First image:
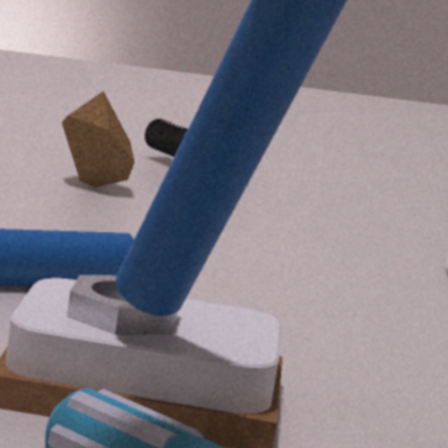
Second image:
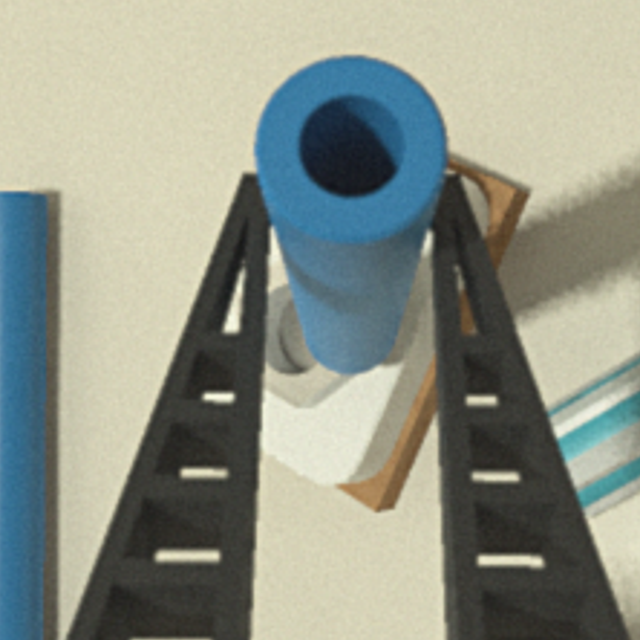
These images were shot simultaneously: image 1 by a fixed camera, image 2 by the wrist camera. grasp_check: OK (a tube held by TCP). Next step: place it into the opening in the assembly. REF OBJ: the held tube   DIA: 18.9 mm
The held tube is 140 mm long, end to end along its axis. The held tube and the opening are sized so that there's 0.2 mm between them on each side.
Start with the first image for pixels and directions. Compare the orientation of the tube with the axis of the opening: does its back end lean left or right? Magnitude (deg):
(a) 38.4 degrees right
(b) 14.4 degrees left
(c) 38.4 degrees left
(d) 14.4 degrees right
d
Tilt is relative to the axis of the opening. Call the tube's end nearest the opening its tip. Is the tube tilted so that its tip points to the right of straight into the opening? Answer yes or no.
no
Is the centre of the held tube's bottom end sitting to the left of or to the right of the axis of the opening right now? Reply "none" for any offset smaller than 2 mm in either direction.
right
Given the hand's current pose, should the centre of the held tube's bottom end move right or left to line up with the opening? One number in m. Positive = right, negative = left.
-0.0061
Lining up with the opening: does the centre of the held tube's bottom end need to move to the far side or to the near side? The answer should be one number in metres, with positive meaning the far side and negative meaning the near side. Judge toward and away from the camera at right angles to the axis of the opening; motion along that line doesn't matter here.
0.0160
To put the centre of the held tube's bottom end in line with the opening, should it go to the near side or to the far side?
far side
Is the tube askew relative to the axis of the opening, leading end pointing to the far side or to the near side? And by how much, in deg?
far side, 24.9 degrees
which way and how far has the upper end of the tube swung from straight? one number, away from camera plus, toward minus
-24.9°
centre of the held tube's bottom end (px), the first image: (150, 289)
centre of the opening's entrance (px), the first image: (126, 291)
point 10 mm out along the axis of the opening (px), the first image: (131, 256)
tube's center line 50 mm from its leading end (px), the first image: (224, 145)
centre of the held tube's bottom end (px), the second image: (350, 327)
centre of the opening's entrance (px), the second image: (292, 328)
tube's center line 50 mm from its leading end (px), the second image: (350, 289)
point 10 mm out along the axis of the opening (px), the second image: (267, 326)
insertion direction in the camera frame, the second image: [0.49, 0.17, 0.85]
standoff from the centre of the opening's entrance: 0.0061 m
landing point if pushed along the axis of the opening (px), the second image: (364, 328)
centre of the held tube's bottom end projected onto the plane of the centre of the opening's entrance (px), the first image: (146, 311)
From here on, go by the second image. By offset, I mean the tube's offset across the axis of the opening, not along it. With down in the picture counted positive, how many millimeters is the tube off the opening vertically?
-1.2 mm
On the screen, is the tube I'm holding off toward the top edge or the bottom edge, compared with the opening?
top
